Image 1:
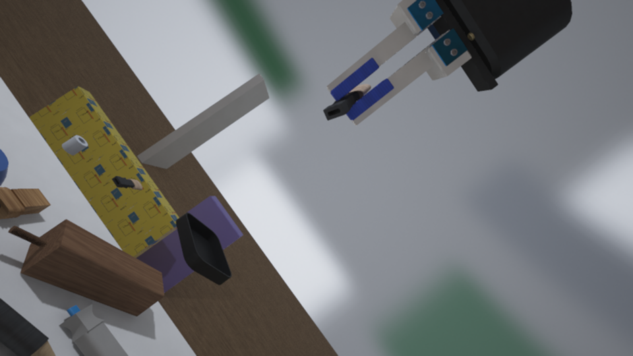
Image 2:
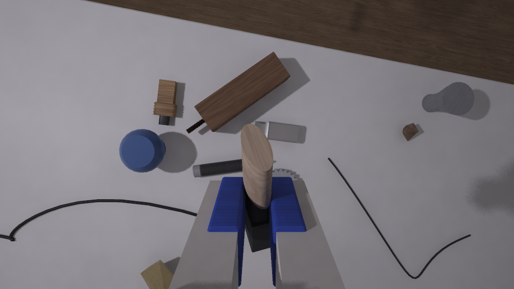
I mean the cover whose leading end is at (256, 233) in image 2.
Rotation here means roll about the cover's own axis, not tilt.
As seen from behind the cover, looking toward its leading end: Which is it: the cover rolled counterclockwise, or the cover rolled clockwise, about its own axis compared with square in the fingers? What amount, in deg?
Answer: counterclockwise, 16°
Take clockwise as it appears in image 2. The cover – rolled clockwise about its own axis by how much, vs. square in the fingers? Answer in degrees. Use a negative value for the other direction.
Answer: -16
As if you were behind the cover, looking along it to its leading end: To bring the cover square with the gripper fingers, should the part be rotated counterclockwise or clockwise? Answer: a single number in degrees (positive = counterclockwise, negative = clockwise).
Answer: -16
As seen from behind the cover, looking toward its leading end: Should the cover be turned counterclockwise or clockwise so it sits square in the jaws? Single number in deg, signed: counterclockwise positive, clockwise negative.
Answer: -16
